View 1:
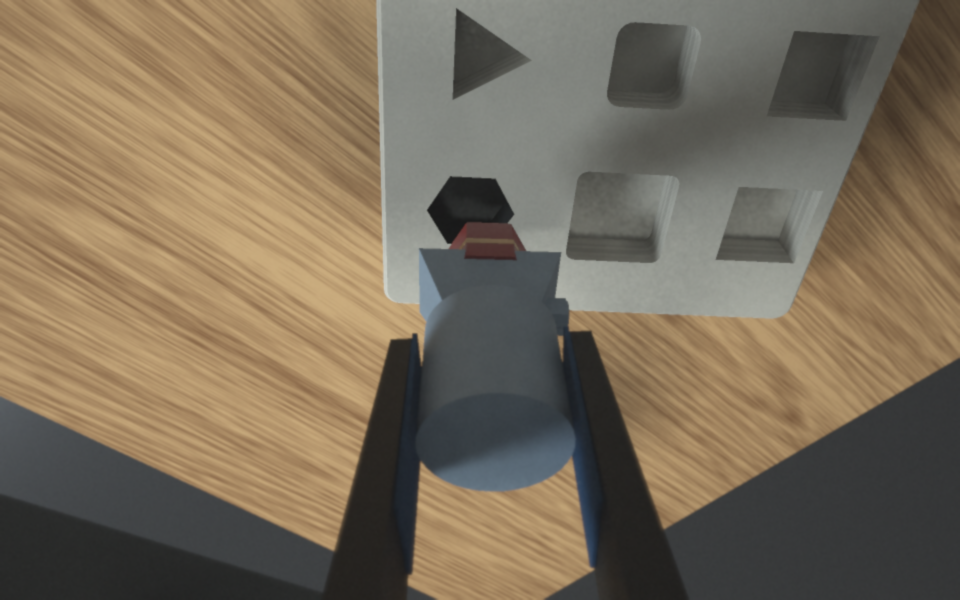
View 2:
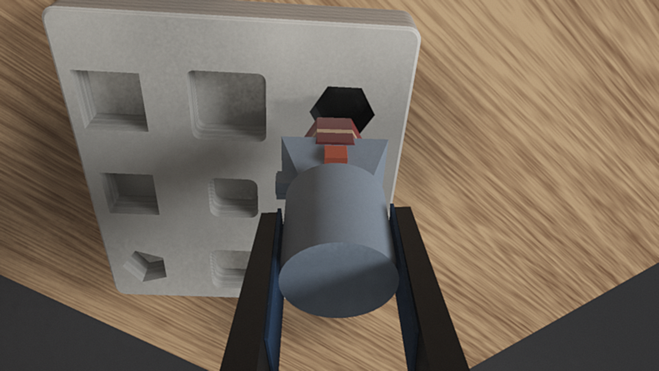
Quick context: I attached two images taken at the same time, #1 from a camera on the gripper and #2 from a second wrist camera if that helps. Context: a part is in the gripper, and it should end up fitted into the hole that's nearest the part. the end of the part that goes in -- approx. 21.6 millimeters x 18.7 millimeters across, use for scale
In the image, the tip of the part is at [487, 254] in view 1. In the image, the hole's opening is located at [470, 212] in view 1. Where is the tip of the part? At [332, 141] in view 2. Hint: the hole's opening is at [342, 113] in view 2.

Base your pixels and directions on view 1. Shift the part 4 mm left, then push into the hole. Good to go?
Yes. It's already straight, so go ahead.
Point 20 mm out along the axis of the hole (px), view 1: [471, 250]
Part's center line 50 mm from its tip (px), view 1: [493, 395]
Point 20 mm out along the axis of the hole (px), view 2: [344, 141]
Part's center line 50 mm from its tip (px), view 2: [337, 245]
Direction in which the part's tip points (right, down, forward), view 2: [-0.01, -0.59, 0.81]
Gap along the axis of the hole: 21 mm
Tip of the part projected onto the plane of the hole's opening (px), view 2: [331, 112]
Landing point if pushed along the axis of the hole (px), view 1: [485, 213]
